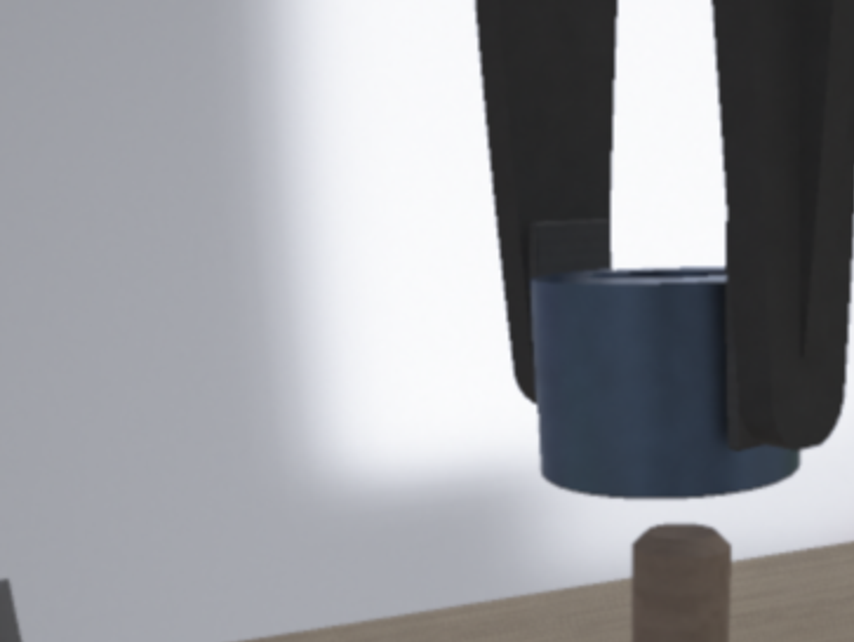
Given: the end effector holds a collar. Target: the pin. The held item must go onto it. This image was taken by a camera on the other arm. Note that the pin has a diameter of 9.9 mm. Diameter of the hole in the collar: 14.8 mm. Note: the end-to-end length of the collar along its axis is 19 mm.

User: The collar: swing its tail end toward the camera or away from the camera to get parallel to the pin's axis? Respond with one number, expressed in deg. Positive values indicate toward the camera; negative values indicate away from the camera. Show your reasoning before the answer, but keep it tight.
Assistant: If it were straight, the collar would be seen about 79° from end-on
It's seen about 77° from end-on
Its tail end leans 79 - 77 = 2° toward the camera, so its leading end points away from the camera
Answer: -2

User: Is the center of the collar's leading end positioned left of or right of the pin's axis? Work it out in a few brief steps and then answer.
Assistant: Leading end at [670, 467], pin at [682, 530]
Gap along the axis ≈ 6.3 mm
Pushed straight on, it lands at [669, 530]
Its miss has a component of 12.5 px left
Scale that way ≈ 10.17 px/mm
Offset = 12.5 / 10.17 = 1.2 mm
Answer: Left

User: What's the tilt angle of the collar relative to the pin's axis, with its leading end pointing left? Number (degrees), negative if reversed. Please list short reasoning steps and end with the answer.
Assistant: Leading end at [670, 467]
10 mm back along its center line: [667, 365]
If it were straight, that would be at [672, 365]
The difference has a component of 4.4 px left
At about 10.48 px/mm, that's 4.4 / 10.48 = 0.4 mm
Its tail end leans asin(0.4 / 10) = 2° that way, so its leading end points right
Answer: -2

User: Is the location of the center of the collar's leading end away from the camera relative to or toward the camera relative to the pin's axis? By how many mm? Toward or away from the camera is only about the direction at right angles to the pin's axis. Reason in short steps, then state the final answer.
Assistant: Leading end at [670, 467], pin at [682, 530]
Gap along the axis ≈ 6.3 mm
Pushed straight on, it lands at [669, 530]
Its miss has a component of 0.2 px away from the camera
Scale that way ≈ 2.4 px/mm
Offset = 0.2 / 2.4 = 0.1 mm
Answer: Away, 0.1 mm

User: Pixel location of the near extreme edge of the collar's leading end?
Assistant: [669, 500]

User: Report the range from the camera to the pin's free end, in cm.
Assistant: 11.2 cm
